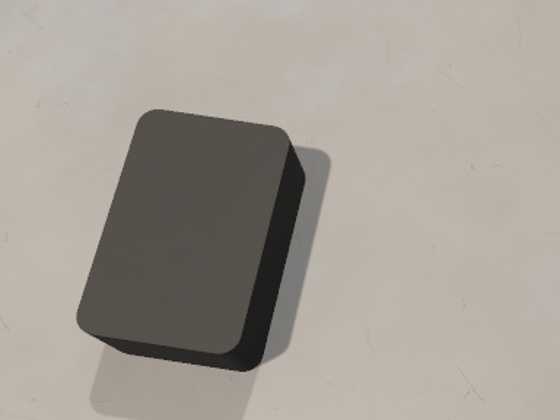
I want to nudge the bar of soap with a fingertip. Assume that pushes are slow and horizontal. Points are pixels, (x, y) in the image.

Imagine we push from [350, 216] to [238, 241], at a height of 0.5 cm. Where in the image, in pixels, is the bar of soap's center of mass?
[200, 241]

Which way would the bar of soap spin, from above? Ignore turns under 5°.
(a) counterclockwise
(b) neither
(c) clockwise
b
